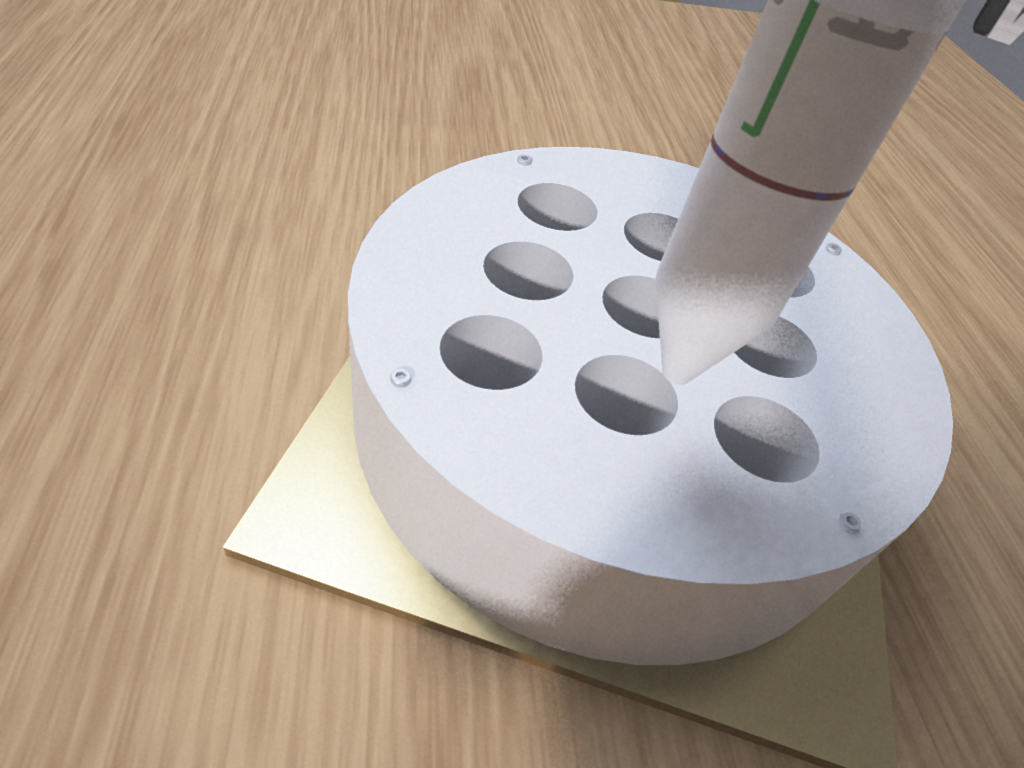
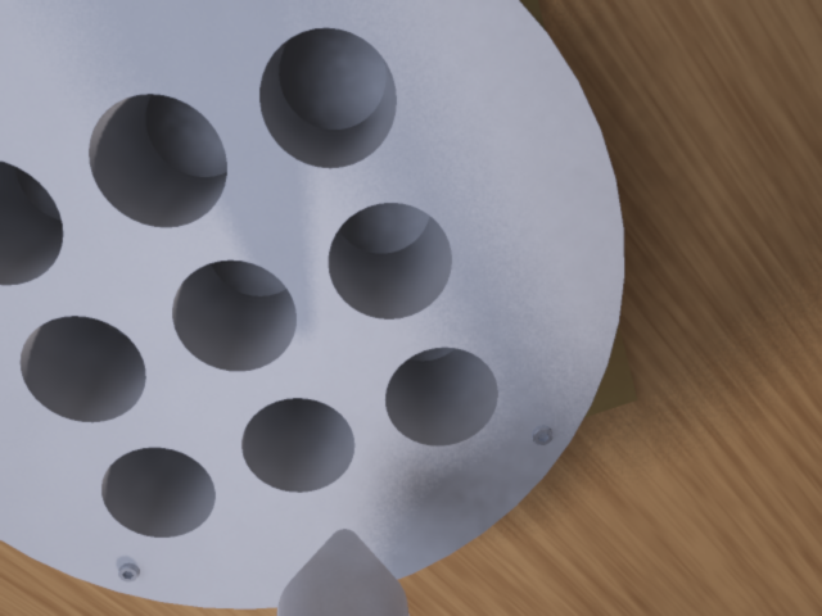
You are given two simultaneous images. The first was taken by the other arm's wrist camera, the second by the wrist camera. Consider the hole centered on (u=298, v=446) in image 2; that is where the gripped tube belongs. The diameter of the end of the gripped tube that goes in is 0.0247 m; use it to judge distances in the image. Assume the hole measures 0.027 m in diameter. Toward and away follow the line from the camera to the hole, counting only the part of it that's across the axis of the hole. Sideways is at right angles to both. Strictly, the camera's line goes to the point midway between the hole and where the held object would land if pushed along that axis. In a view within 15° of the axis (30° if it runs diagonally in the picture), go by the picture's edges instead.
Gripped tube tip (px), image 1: (676, 374)
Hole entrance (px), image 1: (626, 393)
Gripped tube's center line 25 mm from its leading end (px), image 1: (722, 281)
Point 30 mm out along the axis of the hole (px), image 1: (662, 305)
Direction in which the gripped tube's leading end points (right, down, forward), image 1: [-0.19, 0.71, 0.68]
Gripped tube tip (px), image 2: (344, 541)
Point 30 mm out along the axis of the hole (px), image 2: (289, 530)
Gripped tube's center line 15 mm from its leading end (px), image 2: (343, 587)
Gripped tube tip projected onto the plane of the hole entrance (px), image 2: (344, 477)
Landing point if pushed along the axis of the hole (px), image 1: (645, 437)

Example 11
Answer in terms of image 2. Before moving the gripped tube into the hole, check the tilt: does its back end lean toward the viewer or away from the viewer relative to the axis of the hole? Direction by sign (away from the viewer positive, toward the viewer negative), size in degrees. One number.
-5

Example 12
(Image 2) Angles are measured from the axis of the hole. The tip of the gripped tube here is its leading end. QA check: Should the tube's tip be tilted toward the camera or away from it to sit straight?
The tip should be tilted 5° toward the camera.

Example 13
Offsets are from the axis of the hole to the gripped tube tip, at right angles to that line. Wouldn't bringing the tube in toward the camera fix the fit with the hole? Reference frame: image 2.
Yes

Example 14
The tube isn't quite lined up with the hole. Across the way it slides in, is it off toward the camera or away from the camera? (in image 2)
away

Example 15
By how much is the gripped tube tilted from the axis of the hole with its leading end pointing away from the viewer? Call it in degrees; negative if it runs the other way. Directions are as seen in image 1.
-5

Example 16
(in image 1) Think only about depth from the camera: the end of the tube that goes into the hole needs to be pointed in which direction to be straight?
Away from the camera

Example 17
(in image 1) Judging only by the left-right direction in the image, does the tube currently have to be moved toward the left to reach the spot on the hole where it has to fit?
Yes

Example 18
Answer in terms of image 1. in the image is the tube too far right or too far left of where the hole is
too far right
